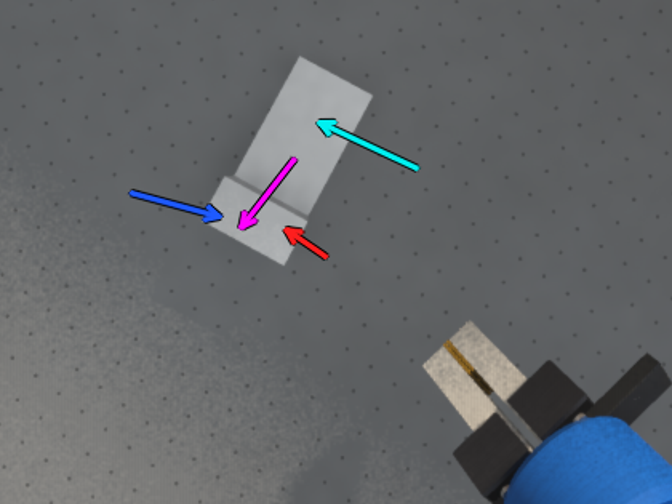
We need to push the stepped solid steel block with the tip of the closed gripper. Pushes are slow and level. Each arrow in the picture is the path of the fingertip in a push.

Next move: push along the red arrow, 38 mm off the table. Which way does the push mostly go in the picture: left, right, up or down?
left

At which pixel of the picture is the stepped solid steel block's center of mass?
(277, 182)

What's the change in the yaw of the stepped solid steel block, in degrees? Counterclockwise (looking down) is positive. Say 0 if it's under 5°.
-16
